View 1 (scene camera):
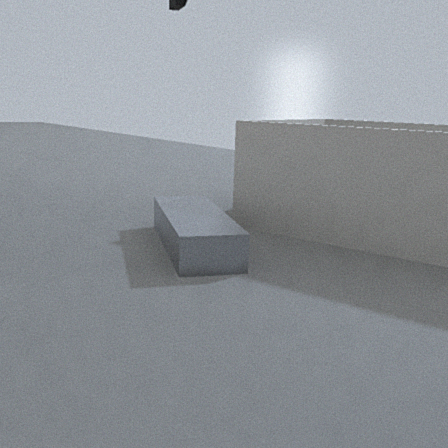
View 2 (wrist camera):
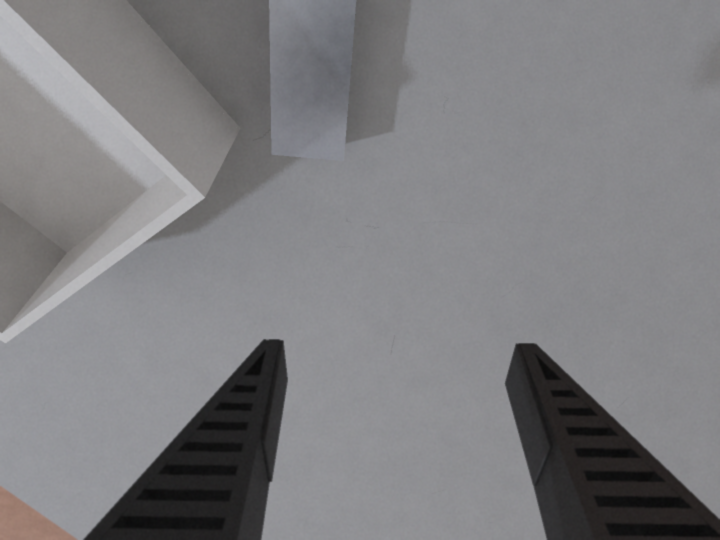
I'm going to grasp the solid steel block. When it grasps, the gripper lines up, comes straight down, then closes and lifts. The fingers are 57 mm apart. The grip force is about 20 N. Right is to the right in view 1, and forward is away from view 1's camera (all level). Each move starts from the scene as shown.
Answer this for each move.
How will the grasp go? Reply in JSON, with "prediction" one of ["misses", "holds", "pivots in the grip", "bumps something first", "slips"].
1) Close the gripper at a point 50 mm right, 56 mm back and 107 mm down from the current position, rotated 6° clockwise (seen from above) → {"prediction": "holds"}
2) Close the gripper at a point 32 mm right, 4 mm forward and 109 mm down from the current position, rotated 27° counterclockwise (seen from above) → {"prediction": "slips"}
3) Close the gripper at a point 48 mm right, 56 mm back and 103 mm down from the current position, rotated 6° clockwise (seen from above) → {"prediction": "holds"}
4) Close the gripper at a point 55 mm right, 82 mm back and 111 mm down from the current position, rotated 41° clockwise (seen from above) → {"prediction": "slips"}
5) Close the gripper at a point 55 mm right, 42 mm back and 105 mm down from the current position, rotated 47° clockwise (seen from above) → {"prediction": "bumps something first"}
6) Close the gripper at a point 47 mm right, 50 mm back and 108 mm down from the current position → {"prediction": "holds"}
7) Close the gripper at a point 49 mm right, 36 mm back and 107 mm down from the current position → {"prediction": "bumps something first"}
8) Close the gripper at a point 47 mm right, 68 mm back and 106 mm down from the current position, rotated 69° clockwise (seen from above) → {"prediction": "bumps something first"}
